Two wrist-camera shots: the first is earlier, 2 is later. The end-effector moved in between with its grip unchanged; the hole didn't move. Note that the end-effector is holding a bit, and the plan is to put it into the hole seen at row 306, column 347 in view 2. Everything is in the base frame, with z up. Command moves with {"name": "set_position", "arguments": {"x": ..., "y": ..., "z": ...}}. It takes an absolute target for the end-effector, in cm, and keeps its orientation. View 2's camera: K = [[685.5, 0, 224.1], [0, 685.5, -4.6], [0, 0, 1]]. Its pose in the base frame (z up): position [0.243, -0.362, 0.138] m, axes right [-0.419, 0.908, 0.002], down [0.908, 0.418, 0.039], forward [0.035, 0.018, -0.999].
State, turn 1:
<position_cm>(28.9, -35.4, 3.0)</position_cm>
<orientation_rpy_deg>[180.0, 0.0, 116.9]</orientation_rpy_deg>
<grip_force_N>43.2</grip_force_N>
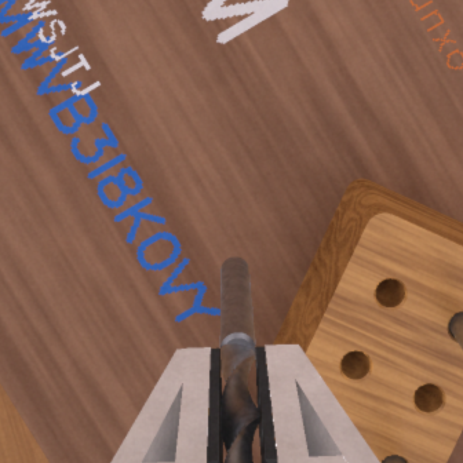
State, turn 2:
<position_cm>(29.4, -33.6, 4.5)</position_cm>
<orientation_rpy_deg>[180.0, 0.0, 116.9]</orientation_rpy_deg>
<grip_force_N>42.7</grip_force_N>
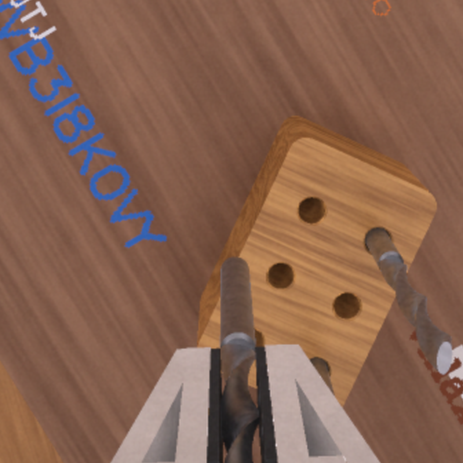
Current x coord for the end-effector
29.4
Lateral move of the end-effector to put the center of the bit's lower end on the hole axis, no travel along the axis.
{"name": "set_position", "arguments": {"x": 30.2, "y": -30.4, "z": 4.5}}
